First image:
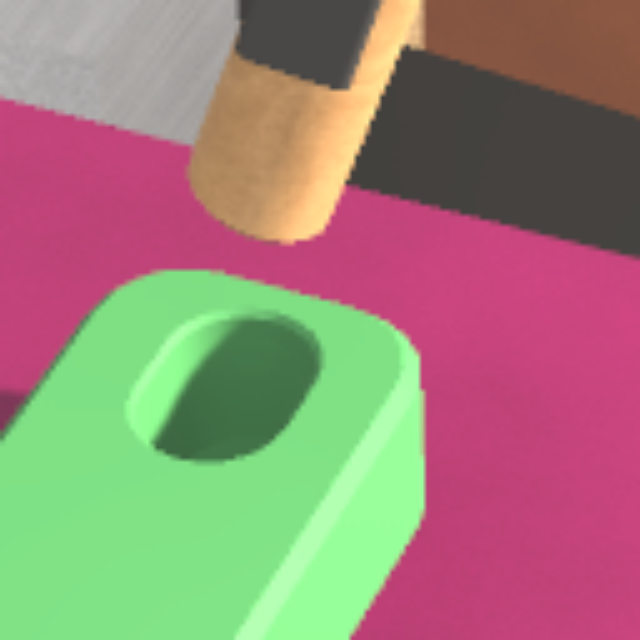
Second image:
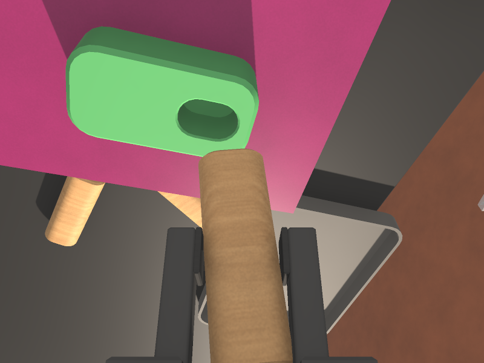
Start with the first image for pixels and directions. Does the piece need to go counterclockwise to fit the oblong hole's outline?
No
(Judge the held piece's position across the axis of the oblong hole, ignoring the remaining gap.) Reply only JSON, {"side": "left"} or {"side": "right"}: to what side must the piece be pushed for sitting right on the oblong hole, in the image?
{"side": "left"}
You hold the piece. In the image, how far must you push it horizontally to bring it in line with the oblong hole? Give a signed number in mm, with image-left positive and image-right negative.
+5.4 mm
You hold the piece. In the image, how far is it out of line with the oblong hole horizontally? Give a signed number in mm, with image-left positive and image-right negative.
-5.4 mm
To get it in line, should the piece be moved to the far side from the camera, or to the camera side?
To the camera side, 7.6 mm.
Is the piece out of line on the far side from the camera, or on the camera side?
On the far side from the camera, 7.6 mm.
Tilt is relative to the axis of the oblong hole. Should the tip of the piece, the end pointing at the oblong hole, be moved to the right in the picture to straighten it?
Yes
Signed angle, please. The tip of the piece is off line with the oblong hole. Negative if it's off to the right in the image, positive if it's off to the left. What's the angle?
21°
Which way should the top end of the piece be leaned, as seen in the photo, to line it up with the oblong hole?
Left
